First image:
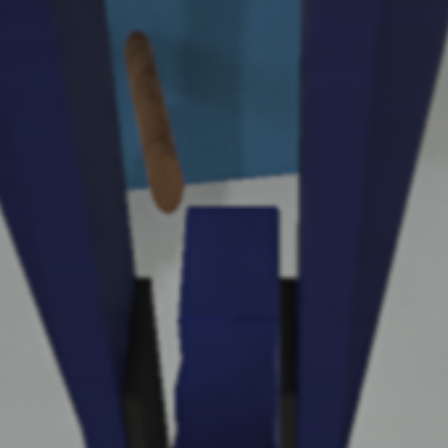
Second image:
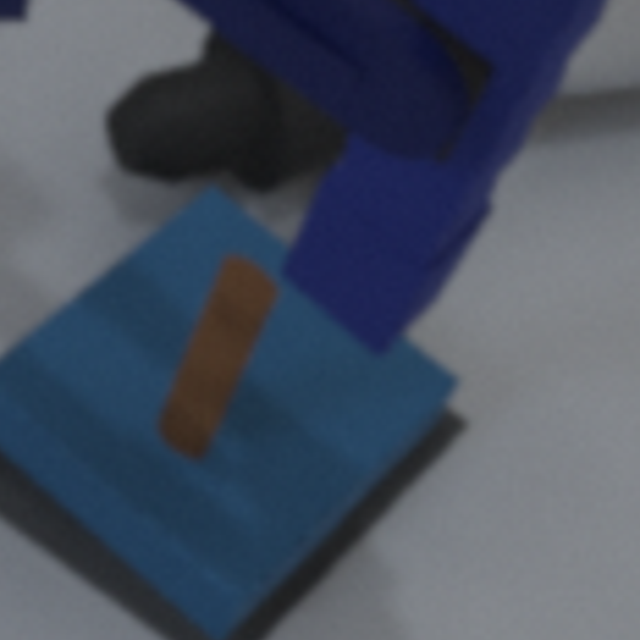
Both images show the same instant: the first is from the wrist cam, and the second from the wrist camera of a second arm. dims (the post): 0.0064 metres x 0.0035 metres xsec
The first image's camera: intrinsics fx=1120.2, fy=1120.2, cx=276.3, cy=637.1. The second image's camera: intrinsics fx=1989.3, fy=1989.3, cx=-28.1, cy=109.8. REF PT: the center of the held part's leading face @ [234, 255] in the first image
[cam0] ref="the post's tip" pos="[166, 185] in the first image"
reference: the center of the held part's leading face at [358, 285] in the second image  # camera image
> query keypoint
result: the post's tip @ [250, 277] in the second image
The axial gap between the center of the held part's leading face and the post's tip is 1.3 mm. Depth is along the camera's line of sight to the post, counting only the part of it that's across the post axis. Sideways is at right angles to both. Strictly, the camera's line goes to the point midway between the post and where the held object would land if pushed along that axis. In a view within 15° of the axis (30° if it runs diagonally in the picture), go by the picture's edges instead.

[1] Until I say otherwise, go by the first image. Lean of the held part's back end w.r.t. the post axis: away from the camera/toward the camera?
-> Away
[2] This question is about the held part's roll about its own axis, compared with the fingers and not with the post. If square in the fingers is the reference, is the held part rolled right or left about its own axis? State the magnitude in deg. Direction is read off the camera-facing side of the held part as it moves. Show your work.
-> Across its leading end, its midline runs from [189, 255] to [279, 255]
Square in the fingers, that would run from [189, 255] to [279, 255]
So it's rolled about 0°
Final answer: 0 deg
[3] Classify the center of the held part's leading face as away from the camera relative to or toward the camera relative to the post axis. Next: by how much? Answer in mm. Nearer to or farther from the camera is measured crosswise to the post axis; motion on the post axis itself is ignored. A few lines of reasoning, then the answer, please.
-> The first image: leading end at [234, 255], post at [166, 185]
The second image: leading end at [358, 285], post at [250, 277]
Let g be the gap along the axis, d the offset away from the first image's camera, and s the offset to the right in the first image
s ≈ 5.2 mm
In the first image it looks 8.3 mm out along the axis: 0.49 g + 0.87 d - 0.04 s = 8.3
In the second image it looks 3.4 mm out along the axis: 0.66 g - 0.14 d + 0.74 s = 3.4
Solving: g = 1.2 mm, d = 9.1 mm
Final answer: Away, 9.1 mm
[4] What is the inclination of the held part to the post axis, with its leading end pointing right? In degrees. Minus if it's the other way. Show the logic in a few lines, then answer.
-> Leading end at [234, 255]
20 mm back along its center line: [230, 383]
If it were straight, that would be at [265, 370]
The difference has a component of 37.1 px left
At about 10.23 px/mm, that's 37.1 / 10.23 = 3.6 mm
Its back end leans asin(3.6 / 20) = 10° that way, so its leading end points right
Final answer: 10
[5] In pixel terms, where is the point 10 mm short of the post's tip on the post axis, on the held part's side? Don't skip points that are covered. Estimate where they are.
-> [178, 239]
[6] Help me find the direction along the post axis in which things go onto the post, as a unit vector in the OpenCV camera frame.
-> [-0.17, -0.77, 0.61]
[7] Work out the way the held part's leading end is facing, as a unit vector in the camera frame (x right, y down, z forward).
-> [0.00, -0.82, 0.57]
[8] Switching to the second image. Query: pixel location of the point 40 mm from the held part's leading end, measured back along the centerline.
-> [481, 55]
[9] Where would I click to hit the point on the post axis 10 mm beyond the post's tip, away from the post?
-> [278, 212]
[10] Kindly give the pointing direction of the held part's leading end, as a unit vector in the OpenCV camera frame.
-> [-0.08, 0.53, 0.84]
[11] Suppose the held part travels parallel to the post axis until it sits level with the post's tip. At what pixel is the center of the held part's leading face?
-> [354, 293]
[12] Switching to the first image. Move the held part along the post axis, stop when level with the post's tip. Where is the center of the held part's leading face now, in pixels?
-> [232, 249]
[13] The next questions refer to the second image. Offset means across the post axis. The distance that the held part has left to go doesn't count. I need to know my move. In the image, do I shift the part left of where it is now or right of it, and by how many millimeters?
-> Left of it, 9.7 mm
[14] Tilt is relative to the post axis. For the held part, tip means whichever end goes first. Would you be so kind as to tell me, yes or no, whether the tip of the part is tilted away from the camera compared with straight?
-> Yes
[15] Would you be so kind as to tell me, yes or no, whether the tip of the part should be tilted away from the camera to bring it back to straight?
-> No
